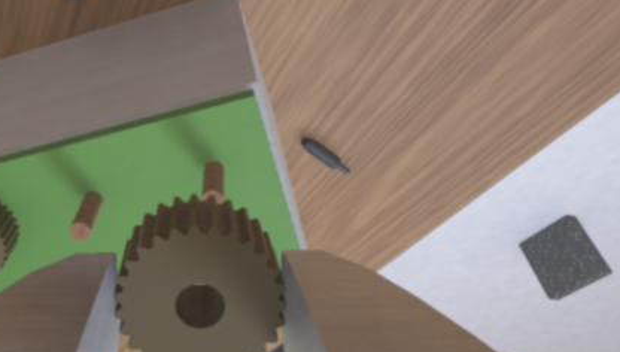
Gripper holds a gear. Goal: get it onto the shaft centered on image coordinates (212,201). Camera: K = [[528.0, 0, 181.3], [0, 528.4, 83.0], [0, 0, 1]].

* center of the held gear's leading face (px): (199, 265)
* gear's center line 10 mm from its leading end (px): (199, 298)
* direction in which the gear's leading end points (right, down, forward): [0.02, -0.20, 0.98]
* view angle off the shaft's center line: 33°
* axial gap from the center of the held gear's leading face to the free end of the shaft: 59 mm
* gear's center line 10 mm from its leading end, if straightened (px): (196, 306)
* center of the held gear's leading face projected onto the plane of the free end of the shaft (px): (208, 127)
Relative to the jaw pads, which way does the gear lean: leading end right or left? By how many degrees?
0°
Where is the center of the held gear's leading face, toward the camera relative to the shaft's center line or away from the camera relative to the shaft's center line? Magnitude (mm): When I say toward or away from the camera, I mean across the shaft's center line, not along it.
toward, 24 mm
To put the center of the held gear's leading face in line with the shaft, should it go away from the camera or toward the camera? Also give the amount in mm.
away, 24 mm
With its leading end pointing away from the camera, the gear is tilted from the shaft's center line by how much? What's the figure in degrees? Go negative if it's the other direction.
9
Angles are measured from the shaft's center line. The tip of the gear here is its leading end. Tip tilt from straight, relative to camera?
9° away from the camera.
